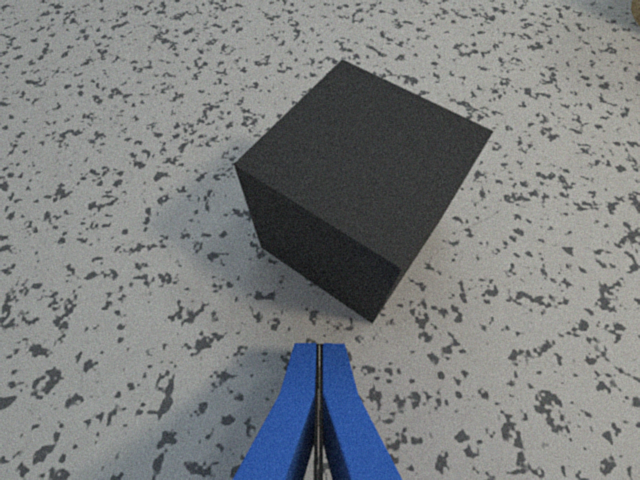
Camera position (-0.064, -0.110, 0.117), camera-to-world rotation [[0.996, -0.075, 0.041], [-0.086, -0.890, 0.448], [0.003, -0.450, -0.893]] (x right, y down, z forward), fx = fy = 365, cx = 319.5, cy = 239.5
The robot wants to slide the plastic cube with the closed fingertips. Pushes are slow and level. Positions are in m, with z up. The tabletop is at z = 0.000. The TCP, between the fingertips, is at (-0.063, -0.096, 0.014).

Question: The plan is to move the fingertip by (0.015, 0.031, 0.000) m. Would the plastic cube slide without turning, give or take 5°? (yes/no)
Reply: no

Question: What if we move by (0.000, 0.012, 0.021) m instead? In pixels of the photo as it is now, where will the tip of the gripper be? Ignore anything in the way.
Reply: (315, 297)
